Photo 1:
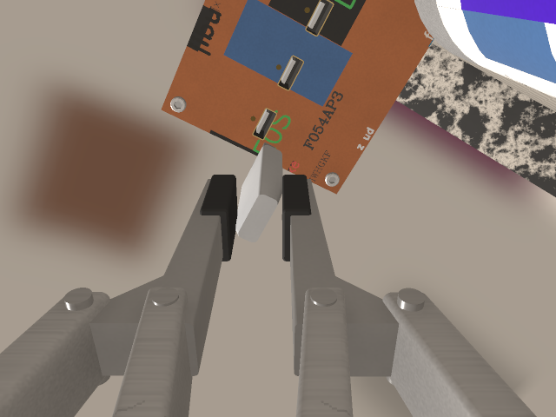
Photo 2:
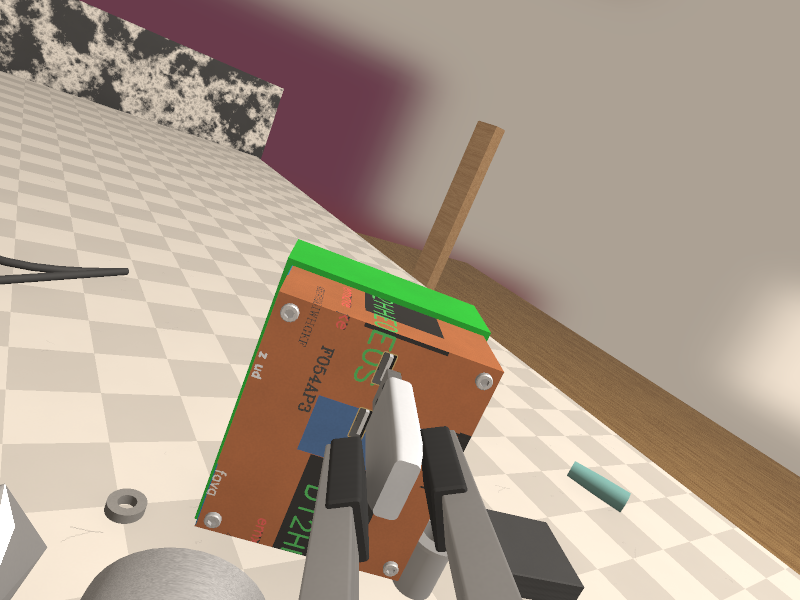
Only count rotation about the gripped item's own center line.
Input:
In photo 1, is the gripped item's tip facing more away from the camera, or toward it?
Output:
away

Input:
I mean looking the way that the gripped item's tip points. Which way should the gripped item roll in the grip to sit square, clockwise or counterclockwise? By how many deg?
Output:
counterclockwise, 27°

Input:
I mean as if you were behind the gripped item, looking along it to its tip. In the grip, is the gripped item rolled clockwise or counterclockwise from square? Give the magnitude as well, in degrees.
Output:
clockwise, 27°

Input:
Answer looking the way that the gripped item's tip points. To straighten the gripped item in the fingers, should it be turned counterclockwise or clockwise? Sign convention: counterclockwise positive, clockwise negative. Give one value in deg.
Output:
27
